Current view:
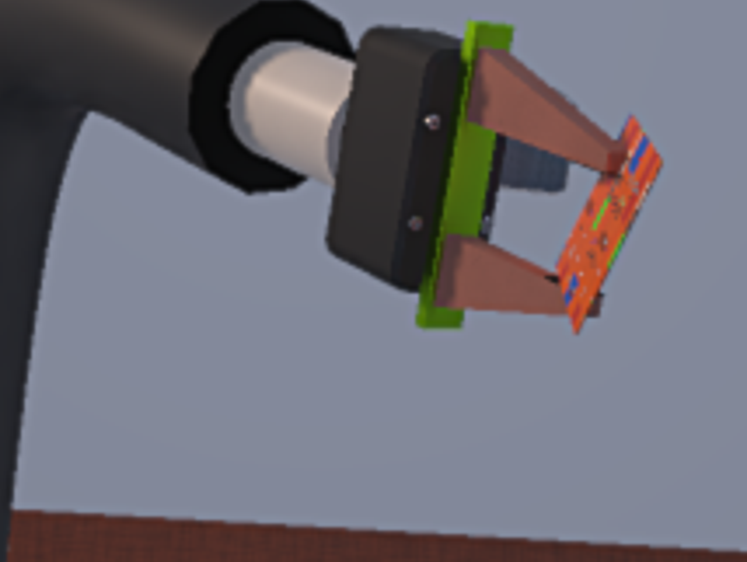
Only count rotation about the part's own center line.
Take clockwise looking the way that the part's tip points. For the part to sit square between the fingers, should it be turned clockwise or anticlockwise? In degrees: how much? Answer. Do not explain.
clockwise, 16 deg

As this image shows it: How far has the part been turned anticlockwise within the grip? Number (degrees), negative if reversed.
-16

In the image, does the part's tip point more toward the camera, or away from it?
toward

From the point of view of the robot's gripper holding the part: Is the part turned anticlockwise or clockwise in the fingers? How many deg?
anticlockwise, 16 deg
